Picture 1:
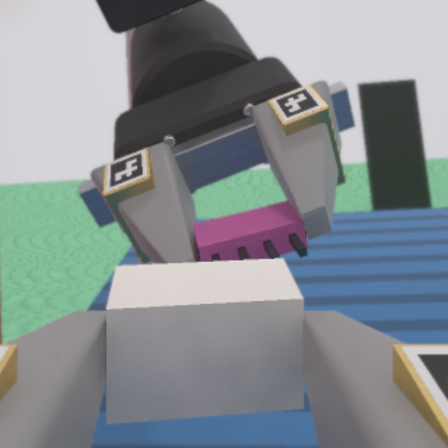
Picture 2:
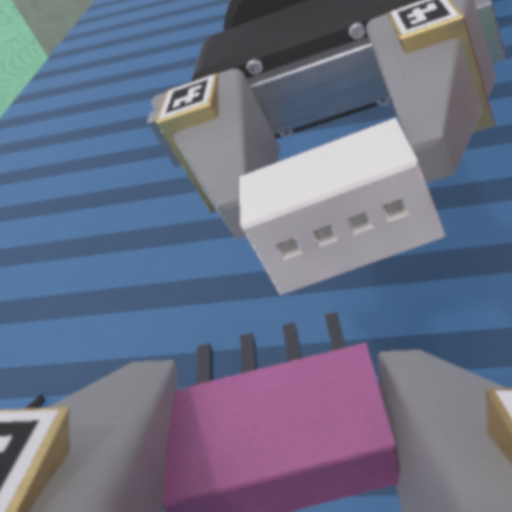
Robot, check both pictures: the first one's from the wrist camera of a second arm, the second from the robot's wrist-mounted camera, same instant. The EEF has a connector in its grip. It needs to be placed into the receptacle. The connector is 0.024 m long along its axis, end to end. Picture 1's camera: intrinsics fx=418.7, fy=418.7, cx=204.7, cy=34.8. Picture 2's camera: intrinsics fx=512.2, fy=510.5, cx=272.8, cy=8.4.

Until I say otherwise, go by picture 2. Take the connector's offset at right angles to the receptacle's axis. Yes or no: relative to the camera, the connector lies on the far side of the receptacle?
Yes

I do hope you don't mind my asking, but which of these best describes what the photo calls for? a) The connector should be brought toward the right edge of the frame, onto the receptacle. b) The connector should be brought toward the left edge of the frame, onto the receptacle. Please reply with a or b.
a

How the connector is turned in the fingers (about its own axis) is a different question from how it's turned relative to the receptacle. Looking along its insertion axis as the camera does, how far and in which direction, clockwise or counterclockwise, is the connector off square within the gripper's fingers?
It's 10° counterclockwise off square in the fingers.

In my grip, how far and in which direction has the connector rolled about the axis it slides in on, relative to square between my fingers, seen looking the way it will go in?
10° counterclockwise

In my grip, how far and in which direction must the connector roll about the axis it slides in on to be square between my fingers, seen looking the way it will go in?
10° clockwise

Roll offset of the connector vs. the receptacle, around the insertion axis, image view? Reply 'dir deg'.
cw 11

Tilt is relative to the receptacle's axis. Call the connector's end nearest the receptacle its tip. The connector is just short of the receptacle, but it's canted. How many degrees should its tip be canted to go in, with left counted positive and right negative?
-3°

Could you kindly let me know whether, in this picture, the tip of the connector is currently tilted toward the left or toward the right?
The tip is tilted toward the left.
